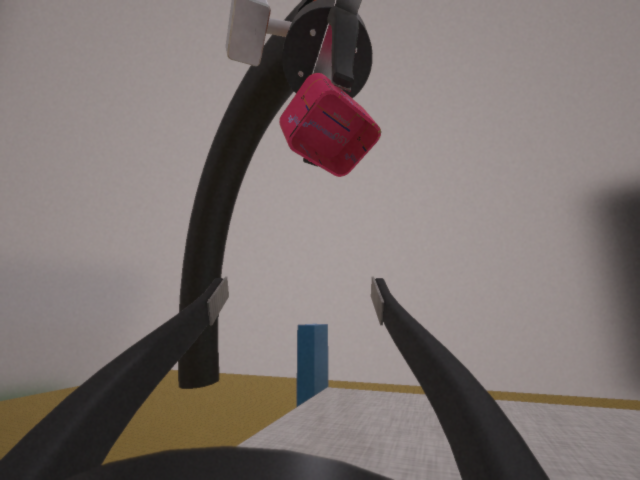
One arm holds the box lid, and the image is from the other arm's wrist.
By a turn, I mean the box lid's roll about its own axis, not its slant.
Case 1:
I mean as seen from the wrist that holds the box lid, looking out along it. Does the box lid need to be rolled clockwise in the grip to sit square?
yes
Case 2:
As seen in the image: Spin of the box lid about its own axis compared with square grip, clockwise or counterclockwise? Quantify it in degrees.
21° clockwise
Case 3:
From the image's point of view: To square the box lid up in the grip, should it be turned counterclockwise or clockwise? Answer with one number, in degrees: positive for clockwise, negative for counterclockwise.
-21
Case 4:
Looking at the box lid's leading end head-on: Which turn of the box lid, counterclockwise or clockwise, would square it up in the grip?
counterclockwise
